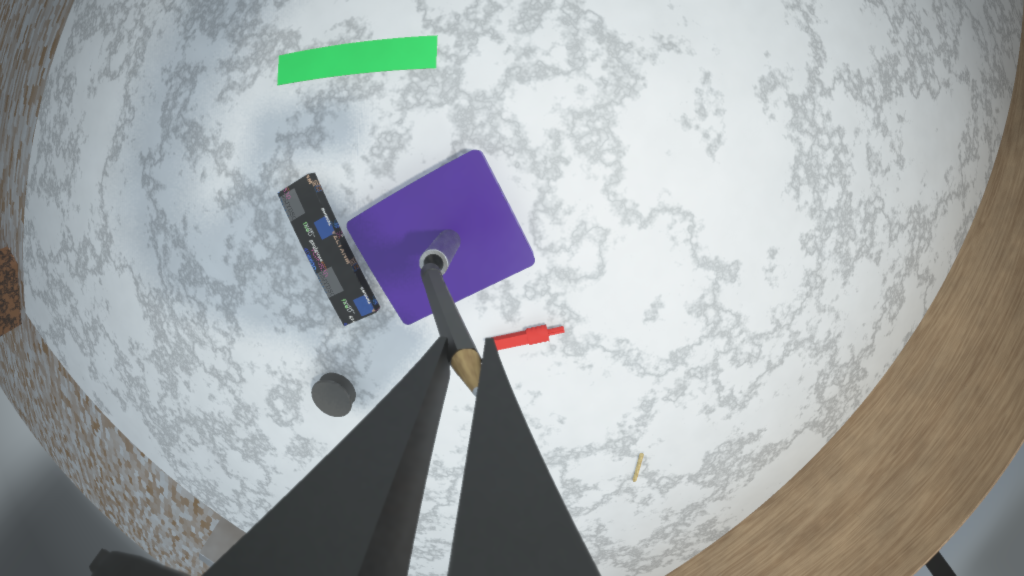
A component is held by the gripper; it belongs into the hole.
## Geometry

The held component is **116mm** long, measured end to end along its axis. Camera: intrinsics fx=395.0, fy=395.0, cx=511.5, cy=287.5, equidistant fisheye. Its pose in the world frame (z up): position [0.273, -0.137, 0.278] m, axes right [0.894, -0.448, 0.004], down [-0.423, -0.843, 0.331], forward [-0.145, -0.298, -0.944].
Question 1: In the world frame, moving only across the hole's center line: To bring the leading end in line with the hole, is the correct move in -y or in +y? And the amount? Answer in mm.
2 mm +y
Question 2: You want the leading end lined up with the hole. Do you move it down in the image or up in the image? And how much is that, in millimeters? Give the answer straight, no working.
2 mm up
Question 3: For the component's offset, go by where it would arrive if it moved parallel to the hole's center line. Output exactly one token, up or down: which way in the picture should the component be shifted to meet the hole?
up
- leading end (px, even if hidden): (430, 272)
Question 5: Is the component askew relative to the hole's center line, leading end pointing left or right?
left
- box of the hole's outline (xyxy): [423, 253, 443, 273]
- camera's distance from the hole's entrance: 21.3 cm
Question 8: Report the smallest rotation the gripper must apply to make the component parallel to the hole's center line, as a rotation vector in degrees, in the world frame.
[-8, -15, 0]
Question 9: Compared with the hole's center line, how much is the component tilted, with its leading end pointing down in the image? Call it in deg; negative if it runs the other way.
-0.4
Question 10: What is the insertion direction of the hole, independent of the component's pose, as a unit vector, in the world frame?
[0.00, 0.00, -1.00]
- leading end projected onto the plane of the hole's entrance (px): (433, 267)
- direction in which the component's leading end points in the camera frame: [-0.30, -0.32, 0.90]
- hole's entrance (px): (433, 263)
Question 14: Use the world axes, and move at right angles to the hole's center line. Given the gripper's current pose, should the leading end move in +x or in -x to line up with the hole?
+x
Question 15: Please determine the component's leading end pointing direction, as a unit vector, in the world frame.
[-0.26, 0.14, -0.95]
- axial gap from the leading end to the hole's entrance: 8 mm
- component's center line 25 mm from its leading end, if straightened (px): (419, 288)
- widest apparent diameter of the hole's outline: 21 px
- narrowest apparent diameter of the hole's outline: 19 px
